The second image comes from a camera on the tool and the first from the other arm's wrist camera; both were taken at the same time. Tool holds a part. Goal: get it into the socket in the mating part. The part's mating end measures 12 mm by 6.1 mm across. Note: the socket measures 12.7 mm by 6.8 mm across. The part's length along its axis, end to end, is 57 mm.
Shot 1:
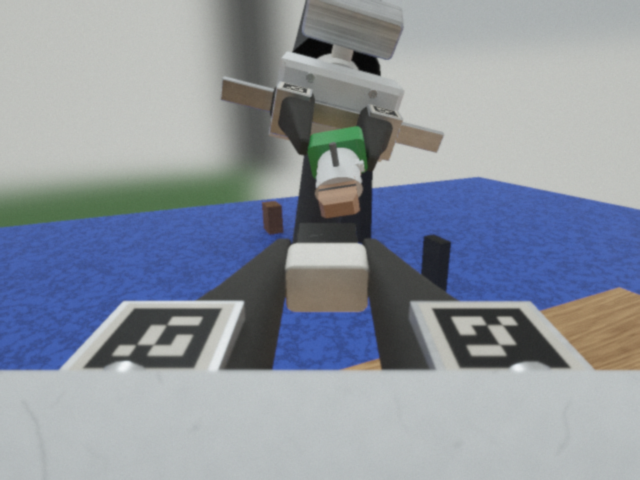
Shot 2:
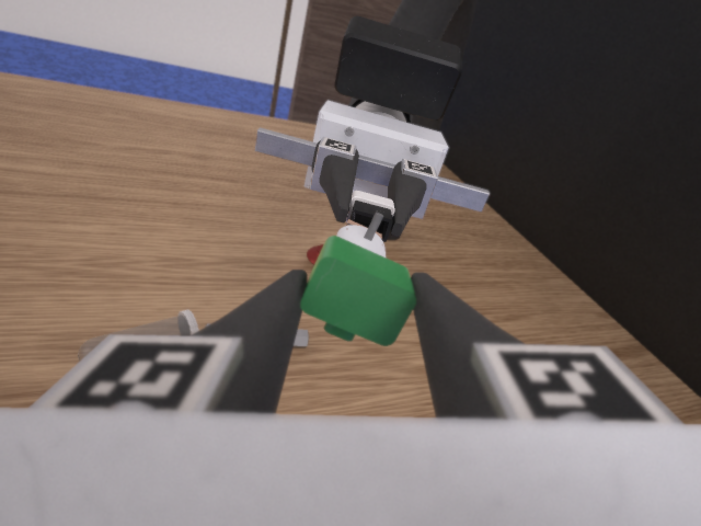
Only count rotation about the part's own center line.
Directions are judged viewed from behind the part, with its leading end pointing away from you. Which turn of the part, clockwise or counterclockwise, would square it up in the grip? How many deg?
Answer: counterclockwise, 23.7°
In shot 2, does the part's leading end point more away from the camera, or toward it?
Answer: away
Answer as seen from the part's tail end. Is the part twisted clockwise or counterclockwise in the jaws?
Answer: clockwise
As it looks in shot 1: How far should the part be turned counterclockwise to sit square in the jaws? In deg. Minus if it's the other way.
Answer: -23.7
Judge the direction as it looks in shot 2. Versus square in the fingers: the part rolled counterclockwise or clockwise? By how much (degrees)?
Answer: clockwise, 23.7°
